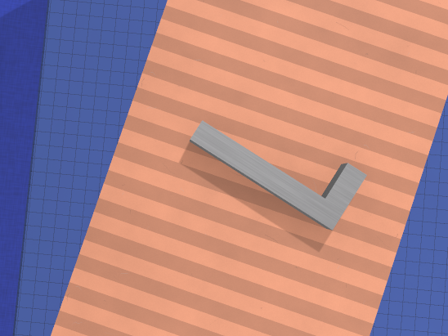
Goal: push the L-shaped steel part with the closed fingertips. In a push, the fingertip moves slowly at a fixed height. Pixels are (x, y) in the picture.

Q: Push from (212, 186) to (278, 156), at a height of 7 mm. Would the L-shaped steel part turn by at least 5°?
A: Yes

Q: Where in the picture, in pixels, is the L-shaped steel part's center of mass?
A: (280, 177)

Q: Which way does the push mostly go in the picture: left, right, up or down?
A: right
